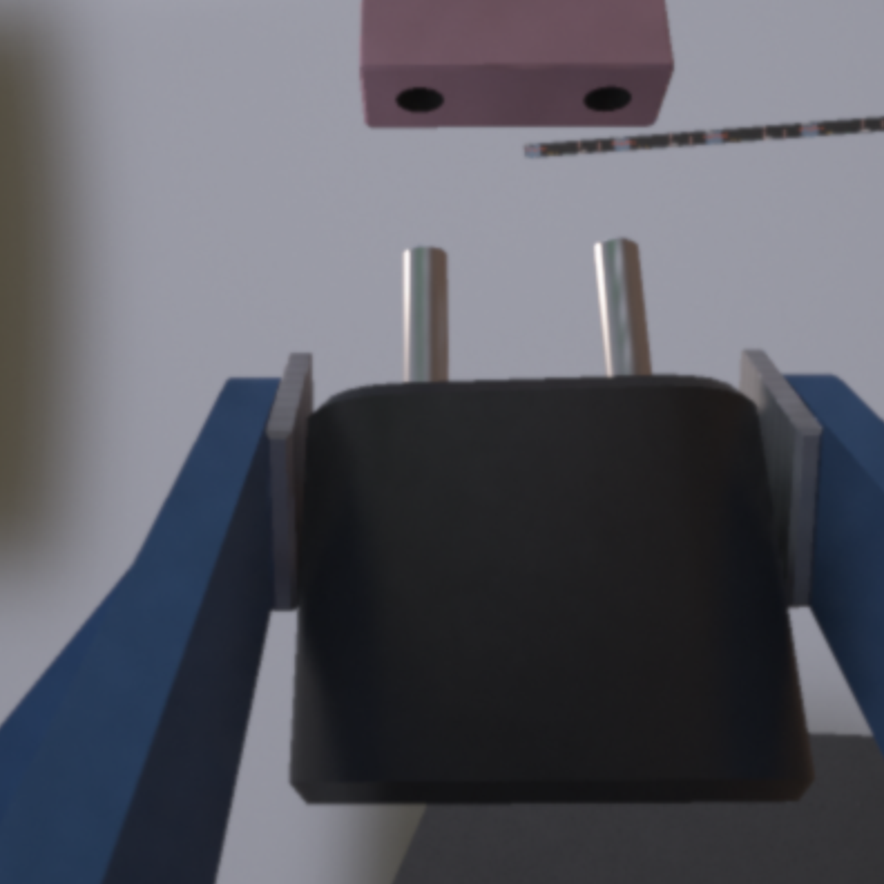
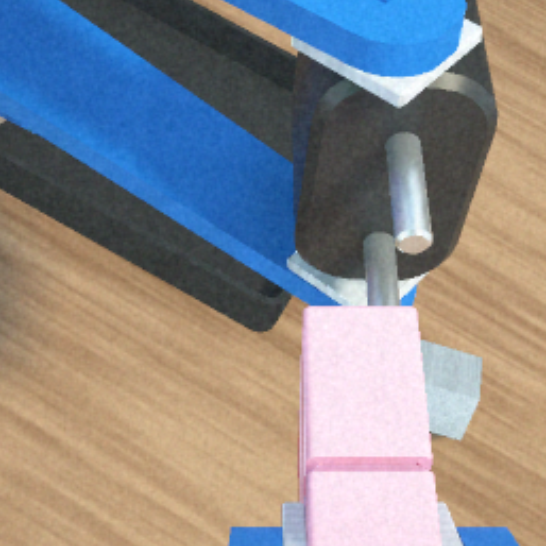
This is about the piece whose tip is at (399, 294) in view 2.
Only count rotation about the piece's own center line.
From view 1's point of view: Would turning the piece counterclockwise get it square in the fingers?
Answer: no
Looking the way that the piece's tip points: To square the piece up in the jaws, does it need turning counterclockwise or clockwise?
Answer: clockwise
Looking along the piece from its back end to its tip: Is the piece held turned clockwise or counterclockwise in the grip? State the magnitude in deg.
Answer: counterclockwise, 5°
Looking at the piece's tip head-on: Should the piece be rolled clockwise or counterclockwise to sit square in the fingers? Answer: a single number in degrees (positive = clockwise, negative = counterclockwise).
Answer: -5
